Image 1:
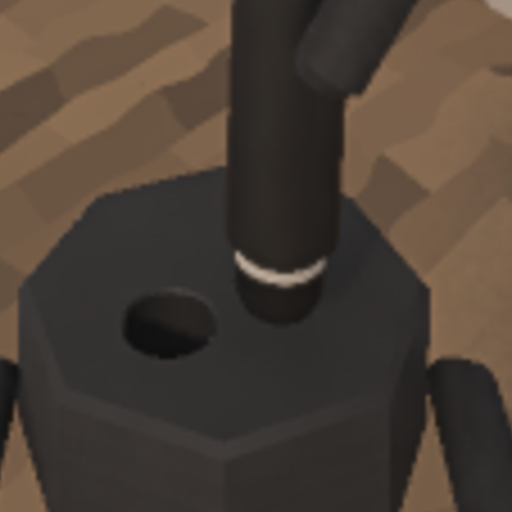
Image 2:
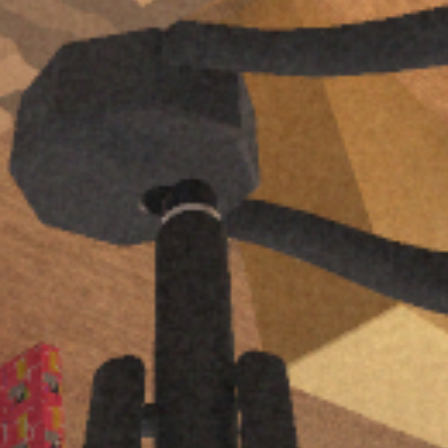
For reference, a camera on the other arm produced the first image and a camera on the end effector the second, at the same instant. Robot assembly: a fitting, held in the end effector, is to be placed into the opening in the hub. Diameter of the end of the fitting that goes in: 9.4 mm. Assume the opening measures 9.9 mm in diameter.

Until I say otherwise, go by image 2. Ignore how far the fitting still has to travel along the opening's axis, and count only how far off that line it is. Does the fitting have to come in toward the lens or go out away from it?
out
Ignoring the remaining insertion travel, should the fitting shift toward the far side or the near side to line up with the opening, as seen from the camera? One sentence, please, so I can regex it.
It should shift toward the far side.
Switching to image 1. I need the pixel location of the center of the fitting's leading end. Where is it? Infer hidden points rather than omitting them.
(278, 298)
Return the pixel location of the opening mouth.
(169, 321)
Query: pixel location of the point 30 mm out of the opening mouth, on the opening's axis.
(169, 49)
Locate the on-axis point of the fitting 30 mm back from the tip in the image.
(290, 20)
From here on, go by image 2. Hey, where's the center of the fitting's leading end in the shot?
(190, 192)
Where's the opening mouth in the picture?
(167, 202)
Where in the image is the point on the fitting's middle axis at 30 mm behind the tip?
(195, 386)
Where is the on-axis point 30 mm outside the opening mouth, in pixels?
(162, 388)
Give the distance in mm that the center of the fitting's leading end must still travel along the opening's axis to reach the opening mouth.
4.6 mm
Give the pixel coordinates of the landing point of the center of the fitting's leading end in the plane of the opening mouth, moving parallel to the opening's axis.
(190, 167)
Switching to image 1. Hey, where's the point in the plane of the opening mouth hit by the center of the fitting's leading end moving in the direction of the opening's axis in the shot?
(278, 340)
